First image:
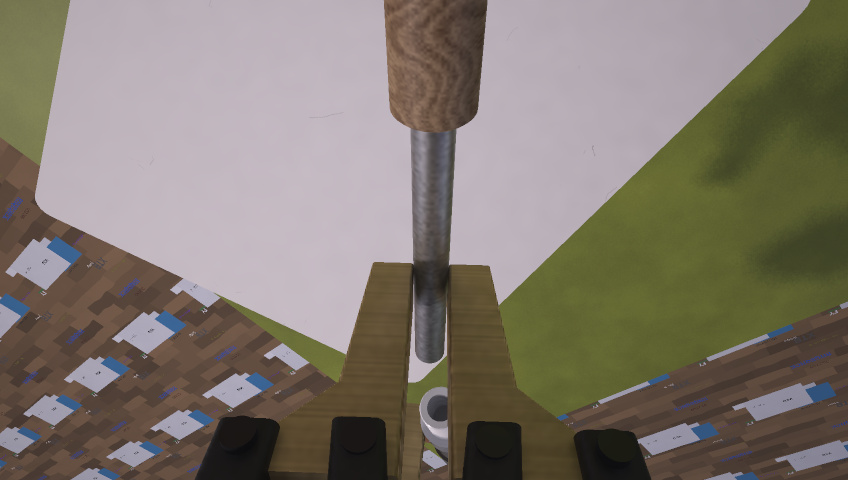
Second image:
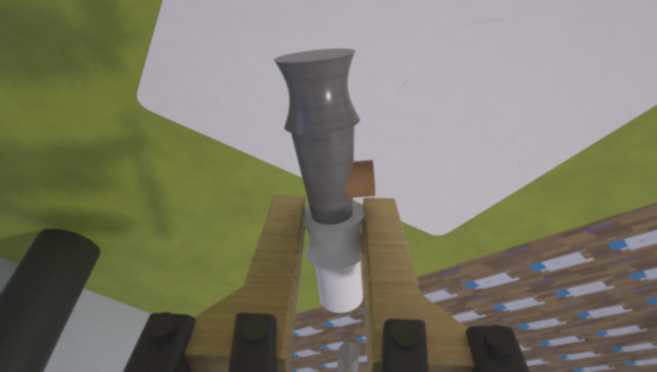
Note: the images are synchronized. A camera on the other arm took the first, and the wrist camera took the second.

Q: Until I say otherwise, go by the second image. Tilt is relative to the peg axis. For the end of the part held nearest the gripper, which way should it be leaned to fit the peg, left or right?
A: right
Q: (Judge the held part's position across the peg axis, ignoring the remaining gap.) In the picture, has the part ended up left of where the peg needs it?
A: Yes
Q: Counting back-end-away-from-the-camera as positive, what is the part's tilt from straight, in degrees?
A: 13.6 degrees
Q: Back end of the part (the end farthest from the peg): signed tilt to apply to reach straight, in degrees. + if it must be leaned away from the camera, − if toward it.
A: -13.6°
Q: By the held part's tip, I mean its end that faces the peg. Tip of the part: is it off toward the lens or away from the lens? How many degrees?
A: Toward the lens, 13.6°
